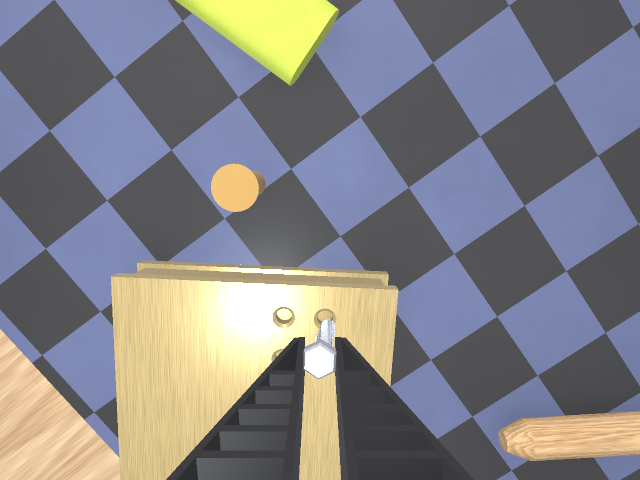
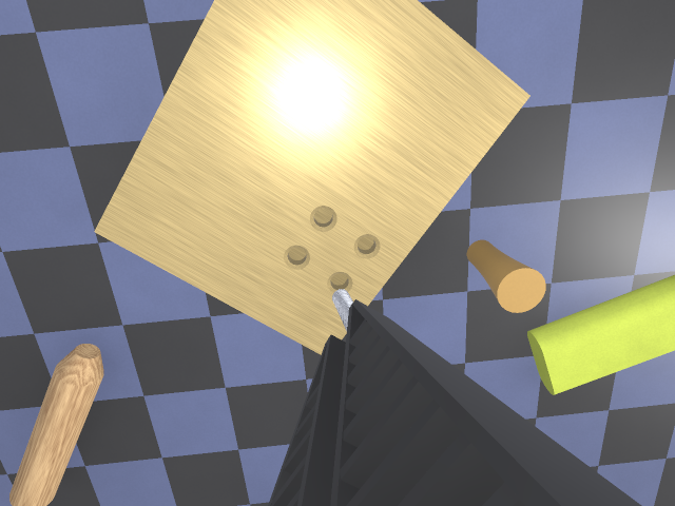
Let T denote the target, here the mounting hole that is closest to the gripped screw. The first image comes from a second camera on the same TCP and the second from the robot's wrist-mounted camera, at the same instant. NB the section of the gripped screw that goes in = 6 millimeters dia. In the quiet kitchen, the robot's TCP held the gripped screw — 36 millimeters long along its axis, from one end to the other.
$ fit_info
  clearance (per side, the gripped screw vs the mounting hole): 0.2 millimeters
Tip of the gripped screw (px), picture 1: [328, 326]
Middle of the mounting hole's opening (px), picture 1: [325, 319]
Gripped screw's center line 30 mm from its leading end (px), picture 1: [321, 354]
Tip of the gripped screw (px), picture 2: [340, 296]
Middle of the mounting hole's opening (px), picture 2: [339, 283]
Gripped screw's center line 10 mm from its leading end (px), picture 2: [347, 310]
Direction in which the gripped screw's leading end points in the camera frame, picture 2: [-0.21, -0.33, 0.92]
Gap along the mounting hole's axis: 8 mm
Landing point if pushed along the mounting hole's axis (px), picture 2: [339, 286]
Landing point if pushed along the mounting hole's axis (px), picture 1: [327, 318]

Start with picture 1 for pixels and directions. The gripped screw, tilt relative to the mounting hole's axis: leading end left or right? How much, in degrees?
Right, 5 degrees

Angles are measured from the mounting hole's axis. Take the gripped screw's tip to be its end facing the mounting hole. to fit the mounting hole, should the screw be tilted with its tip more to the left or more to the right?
left

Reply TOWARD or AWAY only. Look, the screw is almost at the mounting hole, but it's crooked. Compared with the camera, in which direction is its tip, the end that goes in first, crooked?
AWAY

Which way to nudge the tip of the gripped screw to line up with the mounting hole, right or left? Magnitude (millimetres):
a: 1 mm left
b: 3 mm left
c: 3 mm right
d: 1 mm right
a

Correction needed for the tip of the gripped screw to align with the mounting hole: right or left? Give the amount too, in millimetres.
Left, 1 mm
